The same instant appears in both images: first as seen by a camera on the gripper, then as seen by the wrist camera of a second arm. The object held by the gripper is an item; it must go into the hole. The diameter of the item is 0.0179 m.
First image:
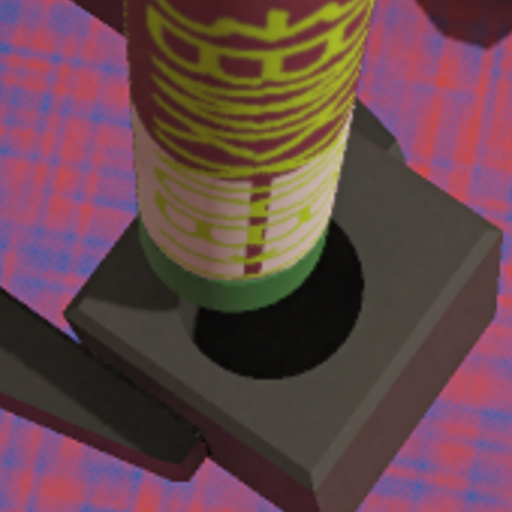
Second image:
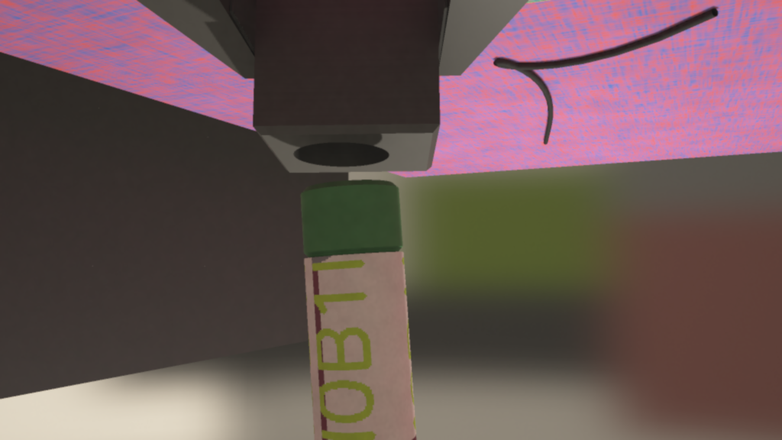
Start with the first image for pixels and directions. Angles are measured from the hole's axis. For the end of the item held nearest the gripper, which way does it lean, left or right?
right

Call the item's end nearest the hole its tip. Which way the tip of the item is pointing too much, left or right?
It points too much to the left.

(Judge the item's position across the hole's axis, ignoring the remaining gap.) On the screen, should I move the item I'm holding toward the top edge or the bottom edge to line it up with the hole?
bottom

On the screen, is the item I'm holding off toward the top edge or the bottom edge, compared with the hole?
top

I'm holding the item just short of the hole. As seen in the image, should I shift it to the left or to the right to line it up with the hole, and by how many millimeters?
To the right, 3.1 mm

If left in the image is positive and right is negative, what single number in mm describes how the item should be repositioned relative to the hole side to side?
-3.1 mm
